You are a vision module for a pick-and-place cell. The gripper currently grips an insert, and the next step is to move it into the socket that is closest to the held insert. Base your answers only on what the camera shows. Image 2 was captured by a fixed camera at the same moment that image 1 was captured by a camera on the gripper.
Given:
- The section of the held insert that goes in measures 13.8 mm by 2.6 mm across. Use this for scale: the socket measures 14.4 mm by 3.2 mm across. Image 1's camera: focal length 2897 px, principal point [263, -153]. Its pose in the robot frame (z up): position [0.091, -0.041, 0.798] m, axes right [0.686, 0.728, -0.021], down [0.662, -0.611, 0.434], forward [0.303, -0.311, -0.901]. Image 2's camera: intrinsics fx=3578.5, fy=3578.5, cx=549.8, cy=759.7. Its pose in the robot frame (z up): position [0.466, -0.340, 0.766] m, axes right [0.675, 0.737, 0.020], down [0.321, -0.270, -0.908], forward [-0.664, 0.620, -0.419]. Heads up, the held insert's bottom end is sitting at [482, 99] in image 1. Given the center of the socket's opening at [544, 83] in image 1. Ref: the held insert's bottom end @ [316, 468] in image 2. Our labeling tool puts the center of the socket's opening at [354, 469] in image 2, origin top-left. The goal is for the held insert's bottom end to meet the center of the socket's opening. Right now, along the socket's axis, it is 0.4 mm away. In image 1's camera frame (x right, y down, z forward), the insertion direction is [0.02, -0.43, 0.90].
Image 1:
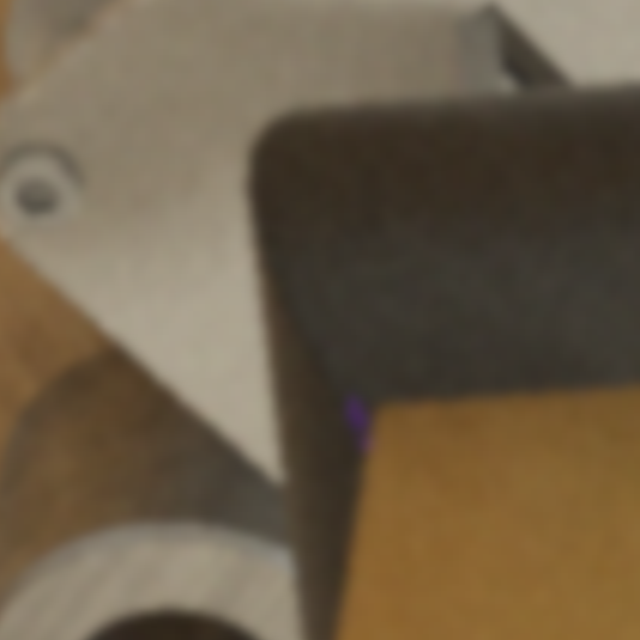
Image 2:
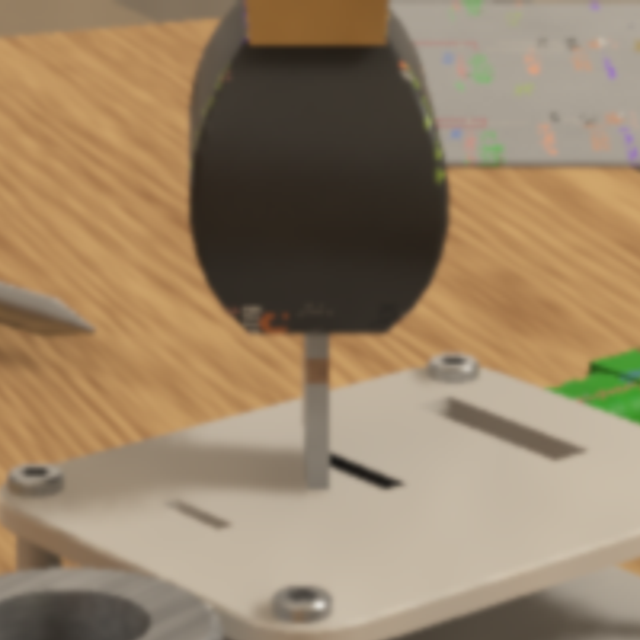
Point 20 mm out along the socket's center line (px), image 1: [566, 248]
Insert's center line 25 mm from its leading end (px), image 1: [502, 313]
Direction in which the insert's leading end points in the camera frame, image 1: [0.02, -0.43, 0.90]
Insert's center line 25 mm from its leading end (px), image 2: [315, 252]
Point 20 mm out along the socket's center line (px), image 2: [354, 298]
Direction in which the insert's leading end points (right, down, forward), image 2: [-0.02, 0.91, 0.42]
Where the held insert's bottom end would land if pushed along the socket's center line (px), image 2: [316, 472]
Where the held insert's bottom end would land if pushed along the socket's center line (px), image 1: [482, 96]

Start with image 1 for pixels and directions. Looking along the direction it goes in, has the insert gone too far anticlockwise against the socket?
No

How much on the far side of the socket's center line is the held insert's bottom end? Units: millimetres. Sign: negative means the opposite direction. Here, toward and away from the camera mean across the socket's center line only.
1
